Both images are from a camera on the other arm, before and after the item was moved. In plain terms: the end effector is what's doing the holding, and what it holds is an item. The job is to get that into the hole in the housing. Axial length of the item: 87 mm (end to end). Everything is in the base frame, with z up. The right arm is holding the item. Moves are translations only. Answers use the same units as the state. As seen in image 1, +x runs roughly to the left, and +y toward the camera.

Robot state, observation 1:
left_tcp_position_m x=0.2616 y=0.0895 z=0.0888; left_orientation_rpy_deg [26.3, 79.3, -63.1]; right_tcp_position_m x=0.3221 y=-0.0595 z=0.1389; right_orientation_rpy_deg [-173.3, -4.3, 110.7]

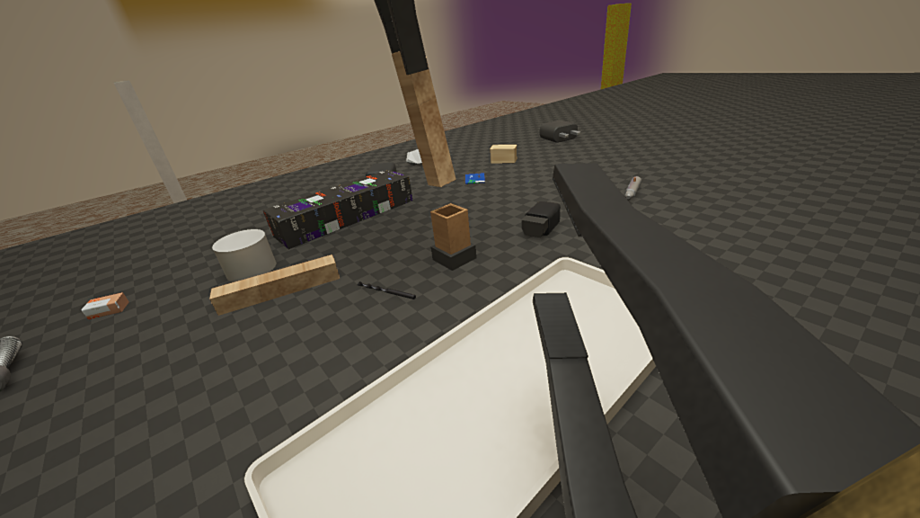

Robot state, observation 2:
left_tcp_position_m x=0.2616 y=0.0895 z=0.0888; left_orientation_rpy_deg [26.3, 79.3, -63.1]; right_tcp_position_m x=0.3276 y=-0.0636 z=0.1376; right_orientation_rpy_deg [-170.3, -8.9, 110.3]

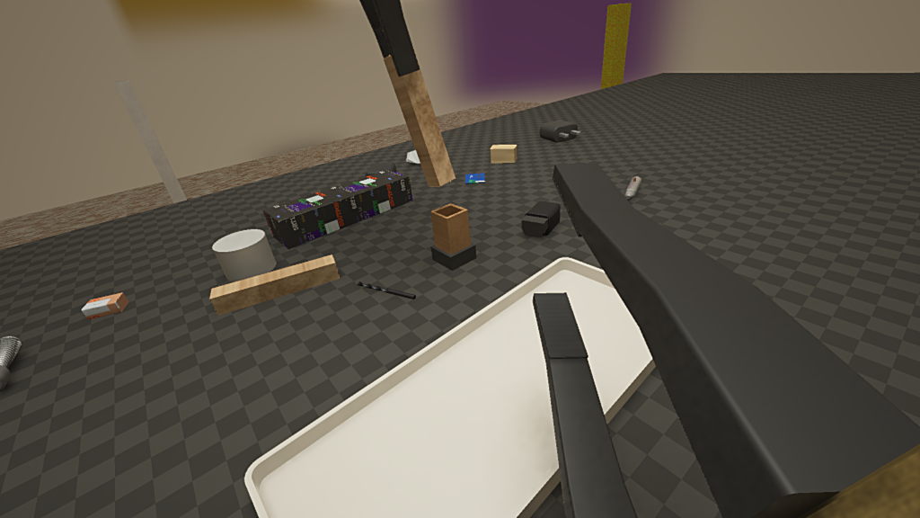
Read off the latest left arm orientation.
[26.3, 79.3, -63.1]

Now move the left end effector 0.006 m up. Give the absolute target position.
x=0.2616 y=0.0895 z=0.0948
